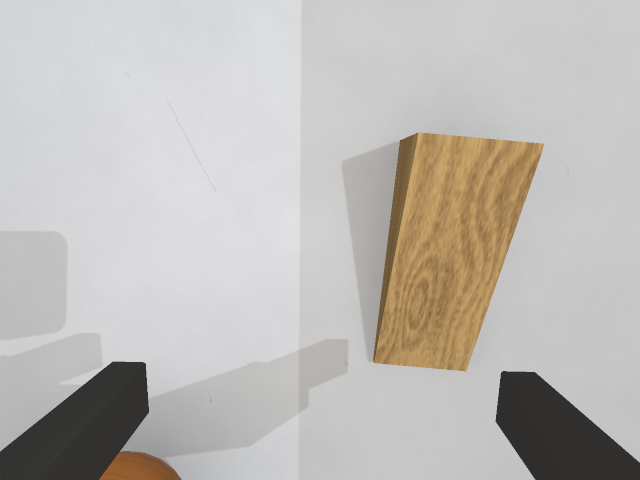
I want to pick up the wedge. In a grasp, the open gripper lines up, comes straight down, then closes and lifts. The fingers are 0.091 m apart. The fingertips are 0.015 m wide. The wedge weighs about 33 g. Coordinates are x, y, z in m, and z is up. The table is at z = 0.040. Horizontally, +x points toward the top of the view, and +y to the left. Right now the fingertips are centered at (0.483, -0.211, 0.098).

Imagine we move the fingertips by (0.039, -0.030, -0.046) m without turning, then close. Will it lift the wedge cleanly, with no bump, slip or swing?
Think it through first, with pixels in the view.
Open fingertips: (281, 217) and (534, 222)
Their height above the table: 0.012 m
Way in: clear.
The fingers overlap it by 0.011 m from their tips.
Width at the pads: 0.038 m
Once gripped, the pads press on it head-on.
Weight: about 33 g
Center of mass: (445, 234), 0.006 m horizontally from the middle of where it's gripped
The pads can hold that.
Answer: Yes.

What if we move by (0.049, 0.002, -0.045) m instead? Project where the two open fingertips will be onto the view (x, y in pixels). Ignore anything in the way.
(190, 191) and (446, 196)

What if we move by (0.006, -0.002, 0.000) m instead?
(154, 368) and (509, 377)

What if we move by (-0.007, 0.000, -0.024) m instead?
(184, 365) and (464, 372)

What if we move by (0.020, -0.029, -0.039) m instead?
(276, 275) and (535, 281)

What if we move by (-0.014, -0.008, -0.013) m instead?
(197, 406) and (501, 414)
